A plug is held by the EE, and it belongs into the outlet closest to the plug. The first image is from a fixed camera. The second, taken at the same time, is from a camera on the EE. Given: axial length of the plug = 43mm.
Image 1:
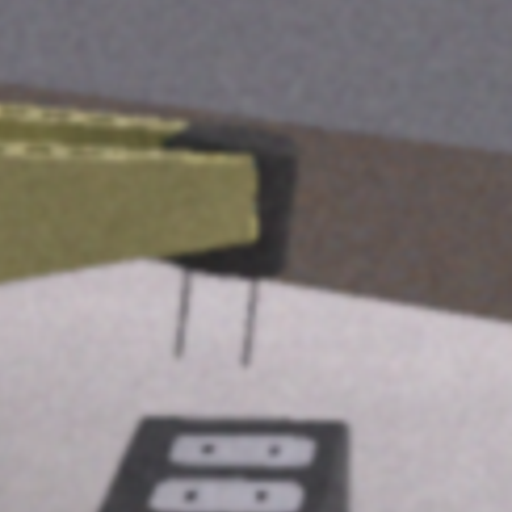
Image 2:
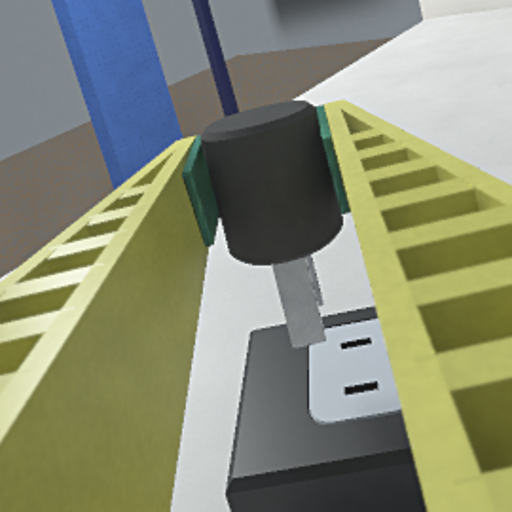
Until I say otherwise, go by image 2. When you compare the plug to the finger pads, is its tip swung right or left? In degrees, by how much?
left, 1°
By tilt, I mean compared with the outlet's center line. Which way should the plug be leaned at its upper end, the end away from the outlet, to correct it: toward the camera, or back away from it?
Toward the camera
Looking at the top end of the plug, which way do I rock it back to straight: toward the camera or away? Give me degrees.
Toward the camera, 7°
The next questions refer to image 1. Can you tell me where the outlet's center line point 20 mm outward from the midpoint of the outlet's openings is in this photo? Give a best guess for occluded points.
[240, 346]
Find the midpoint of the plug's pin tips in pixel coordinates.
[212, 358]
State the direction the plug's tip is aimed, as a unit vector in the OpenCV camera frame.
[-0.12, 0.93, 0.33]
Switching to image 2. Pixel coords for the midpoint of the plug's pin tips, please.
[309, 324]
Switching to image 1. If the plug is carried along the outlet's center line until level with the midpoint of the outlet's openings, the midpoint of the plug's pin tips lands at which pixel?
[212, 440]
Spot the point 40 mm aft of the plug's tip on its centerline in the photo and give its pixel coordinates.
[236, 149]
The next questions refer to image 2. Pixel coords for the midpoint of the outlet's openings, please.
[358, 364]
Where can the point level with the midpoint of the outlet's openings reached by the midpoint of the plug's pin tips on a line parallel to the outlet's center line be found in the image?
[328, 393]
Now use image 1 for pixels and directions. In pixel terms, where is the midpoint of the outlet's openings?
[241, 450]
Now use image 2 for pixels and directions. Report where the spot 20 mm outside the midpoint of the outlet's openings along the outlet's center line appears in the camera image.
[336, 281]
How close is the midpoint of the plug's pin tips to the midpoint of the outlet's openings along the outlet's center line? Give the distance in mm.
15.9 mm
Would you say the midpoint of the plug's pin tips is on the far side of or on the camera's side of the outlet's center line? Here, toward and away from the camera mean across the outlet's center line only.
camera's side
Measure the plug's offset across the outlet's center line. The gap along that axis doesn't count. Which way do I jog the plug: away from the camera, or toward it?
away
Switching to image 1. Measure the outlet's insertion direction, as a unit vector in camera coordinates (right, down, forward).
[-0.01, 0.94, 0.33]
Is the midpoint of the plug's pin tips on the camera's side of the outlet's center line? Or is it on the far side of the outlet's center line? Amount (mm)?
far side, 7.3 mm
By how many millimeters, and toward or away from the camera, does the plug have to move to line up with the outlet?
7.3 mm toward the camera.
